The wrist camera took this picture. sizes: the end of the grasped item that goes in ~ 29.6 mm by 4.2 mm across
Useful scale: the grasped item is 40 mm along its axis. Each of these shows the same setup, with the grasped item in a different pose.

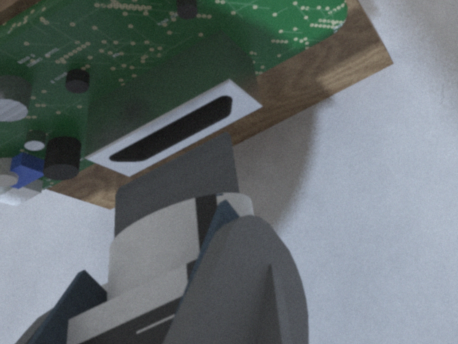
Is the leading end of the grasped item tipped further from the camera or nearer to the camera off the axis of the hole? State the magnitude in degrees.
0.0 deg

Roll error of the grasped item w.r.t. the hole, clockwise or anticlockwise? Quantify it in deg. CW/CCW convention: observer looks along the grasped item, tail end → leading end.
0.0 deg

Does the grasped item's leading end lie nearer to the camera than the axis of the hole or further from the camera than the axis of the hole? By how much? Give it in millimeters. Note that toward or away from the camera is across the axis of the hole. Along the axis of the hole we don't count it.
0.0 mm

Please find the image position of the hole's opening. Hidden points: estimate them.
[175, 132]

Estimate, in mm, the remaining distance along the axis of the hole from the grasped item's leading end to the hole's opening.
8.1 mm

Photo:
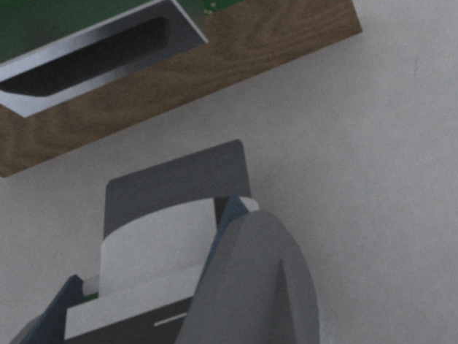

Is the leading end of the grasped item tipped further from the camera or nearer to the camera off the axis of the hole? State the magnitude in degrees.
0.1 deg further

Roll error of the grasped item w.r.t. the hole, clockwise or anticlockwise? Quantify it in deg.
7.0 deg clockwise

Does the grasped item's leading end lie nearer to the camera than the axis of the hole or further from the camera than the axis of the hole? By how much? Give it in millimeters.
22.5 mm further

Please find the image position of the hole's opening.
[92, 61]

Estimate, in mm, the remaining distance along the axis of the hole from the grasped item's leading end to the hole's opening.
8.4 mm

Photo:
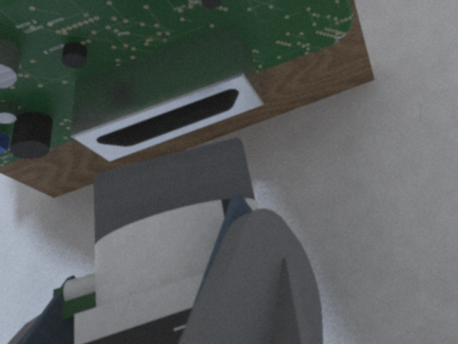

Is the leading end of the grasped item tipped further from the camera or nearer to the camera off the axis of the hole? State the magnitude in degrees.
4.5 deg nearer

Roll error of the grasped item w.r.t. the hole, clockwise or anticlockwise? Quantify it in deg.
13.3 deg clockwise

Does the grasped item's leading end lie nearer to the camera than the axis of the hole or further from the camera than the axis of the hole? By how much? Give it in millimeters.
0.3 mm further

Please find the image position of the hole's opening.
[172, 120]

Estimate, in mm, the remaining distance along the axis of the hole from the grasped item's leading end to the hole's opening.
9.4 mm

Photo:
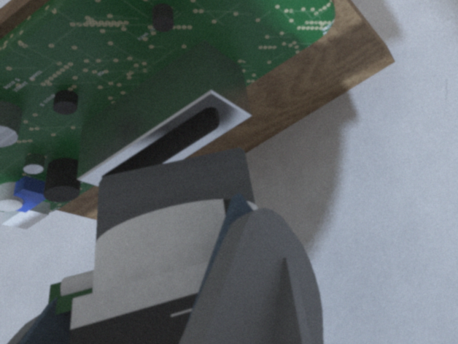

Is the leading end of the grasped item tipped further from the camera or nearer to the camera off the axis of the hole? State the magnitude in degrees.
0.5 deg further

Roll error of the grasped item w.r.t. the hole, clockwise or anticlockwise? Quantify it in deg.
33.9 deg clockwise

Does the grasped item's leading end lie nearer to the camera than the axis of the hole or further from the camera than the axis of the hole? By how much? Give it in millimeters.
0.2 mm further

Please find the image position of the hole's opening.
[165, 148]

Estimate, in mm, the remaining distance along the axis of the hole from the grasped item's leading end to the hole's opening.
4.7 mm

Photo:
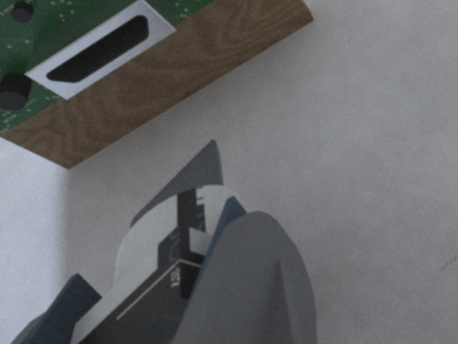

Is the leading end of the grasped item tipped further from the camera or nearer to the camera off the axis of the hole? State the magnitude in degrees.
8.3 deg further

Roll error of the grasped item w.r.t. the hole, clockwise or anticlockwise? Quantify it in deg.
12.9 deg anticlockwise

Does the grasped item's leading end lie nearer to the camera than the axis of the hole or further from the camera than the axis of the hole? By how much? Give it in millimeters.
3.2 mm further

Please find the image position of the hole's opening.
[102, 52]

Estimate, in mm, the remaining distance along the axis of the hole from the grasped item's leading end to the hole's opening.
41.4 mm

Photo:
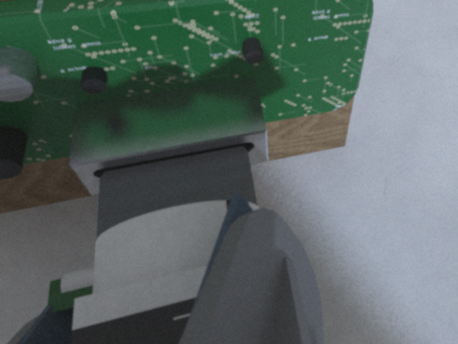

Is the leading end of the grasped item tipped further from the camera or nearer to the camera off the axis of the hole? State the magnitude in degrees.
0.0 deg

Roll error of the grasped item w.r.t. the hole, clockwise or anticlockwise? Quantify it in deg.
0.0 deg

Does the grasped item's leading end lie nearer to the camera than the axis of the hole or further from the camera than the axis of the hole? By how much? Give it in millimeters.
0.6 mm nearer

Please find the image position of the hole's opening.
[179, 163]

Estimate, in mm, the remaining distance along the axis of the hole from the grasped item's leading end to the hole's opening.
0.2 mm

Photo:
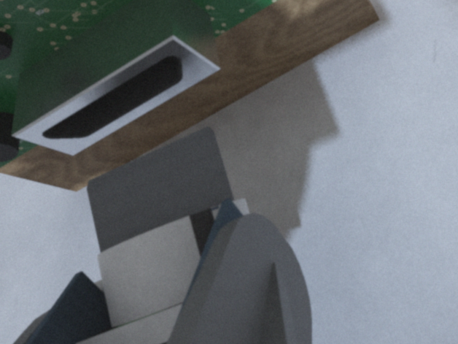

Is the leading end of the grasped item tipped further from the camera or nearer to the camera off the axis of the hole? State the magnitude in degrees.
16.6 deg nearer

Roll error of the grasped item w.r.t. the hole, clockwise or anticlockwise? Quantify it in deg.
2.1 deg clockwise

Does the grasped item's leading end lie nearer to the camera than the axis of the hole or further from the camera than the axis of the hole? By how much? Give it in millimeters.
5.8 mm further

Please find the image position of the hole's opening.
[118, 103]

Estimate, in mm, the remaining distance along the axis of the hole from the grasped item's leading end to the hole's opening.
8.7 mm

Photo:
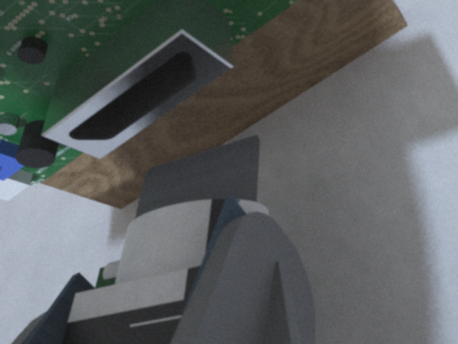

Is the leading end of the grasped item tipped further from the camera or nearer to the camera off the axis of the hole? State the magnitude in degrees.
8.3 deg nearer

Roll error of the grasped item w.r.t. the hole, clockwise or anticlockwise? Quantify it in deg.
7.6 deg clockwise

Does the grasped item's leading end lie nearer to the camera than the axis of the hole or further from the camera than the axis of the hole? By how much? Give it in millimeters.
10.9 mm further

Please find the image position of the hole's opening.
[136, 102]

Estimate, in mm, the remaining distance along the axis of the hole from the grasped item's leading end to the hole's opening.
5.3 mm
